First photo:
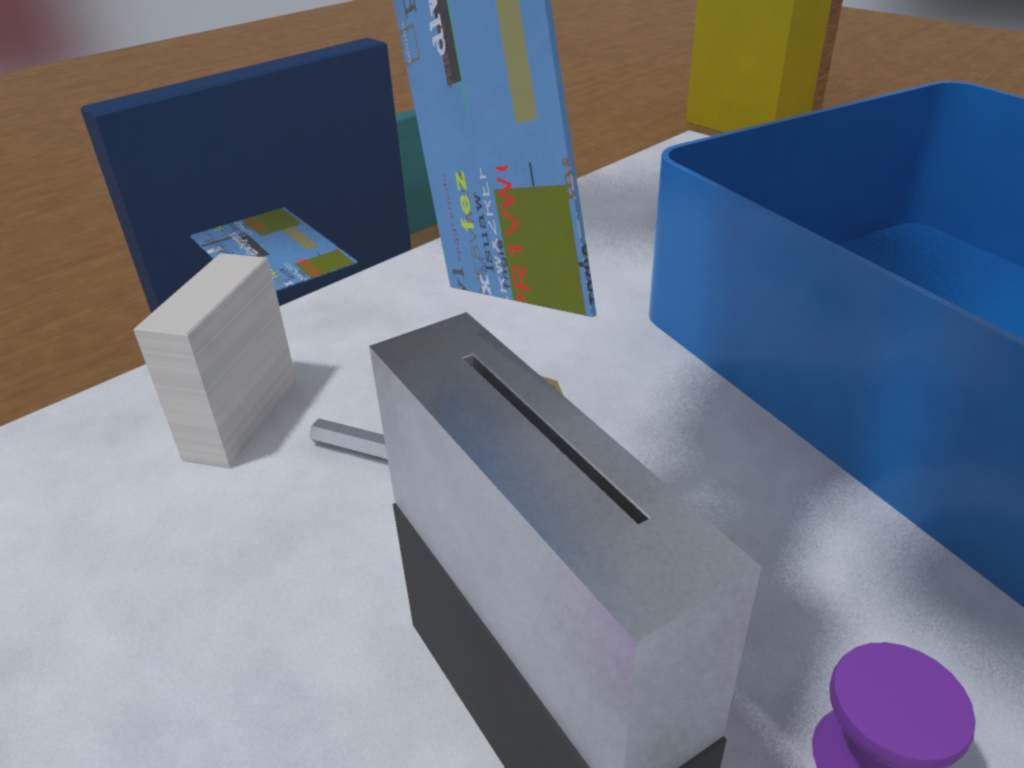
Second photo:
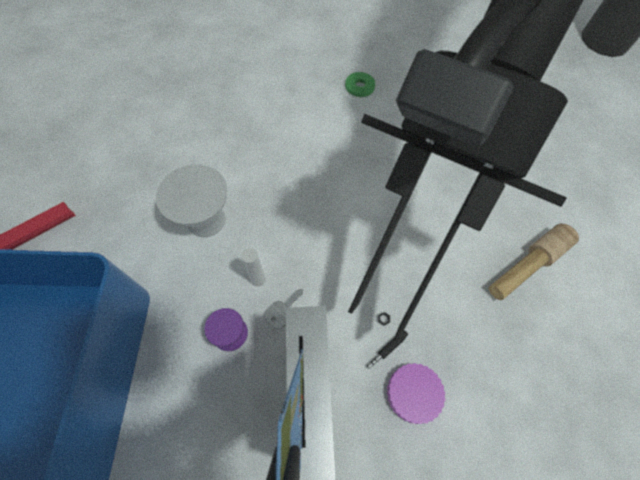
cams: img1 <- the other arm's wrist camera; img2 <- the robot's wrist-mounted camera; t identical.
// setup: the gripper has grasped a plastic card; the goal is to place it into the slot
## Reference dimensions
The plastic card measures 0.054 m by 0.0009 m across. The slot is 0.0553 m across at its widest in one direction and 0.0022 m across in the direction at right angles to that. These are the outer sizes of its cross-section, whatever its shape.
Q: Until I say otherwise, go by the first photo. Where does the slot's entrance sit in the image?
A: [544, 427]
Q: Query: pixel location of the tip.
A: [511, 299]
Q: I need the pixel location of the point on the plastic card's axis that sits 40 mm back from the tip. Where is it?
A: [467, 53]
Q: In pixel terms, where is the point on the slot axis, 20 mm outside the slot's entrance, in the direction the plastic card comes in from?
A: [543, 333]
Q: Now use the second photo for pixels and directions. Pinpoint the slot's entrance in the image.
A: [301, 388]
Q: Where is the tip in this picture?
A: [301, 407]
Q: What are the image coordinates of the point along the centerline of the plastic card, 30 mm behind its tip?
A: [295, 435]
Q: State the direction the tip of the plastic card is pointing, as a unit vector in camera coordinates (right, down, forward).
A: [0.00, 0.09, 1.00]
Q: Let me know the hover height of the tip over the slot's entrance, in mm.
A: 21.6 mm
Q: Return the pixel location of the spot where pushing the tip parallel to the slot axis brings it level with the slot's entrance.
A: [302, 409]
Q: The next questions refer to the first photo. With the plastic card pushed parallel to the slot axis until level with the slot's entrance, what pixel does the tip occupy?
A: [515, 399]
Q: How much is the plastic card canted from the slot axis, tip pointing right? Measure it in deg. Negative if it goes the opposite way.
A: 8
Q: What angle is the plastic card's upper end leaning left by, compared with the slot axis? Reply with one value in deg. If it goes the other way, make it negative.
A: 8
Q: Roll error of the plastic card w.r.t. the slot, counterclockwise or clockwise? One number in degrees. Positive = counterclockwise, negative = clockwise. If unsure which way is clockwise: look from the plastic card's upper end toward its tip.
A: -4
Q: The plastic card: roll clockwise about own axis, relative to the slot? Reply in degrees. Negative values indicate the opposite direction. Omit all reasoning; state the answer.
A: 4
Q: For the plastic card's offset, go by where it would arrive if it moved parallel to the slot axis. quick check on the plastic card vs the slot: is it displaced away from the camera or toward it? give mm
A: away from the camera, 8.5 mm
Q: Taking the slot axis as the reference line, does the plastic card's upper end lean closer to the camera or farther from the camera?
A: farther
